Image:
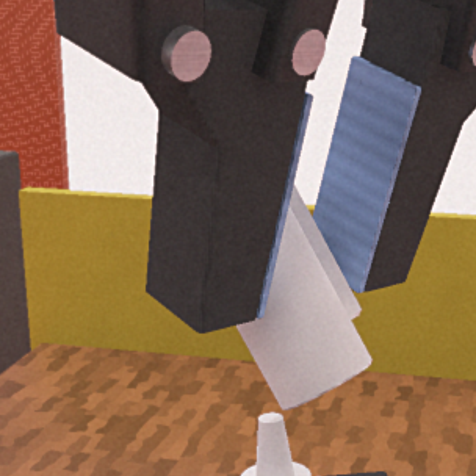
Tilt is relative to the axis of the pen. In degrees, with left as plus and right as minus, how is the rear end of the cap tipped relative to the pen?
+25°
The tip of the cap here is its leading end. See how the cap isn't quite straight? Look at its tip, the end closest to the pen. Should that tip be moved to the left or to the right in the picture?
Left
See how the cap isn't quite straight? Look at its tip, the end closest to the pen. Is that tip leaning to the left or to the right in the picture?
Right
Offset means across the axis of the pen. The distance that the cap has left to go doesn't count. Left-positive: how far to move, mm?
8 mm
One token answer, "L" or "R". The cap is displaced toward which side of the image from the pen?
R
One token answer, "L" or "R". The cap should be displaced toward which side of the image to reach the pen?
L
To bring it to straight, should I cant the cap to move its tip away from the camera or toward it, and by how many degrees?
Tip away from the camera, 17°
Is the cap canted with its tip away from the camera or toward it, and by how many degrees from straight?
Tip toward the camera, 17°
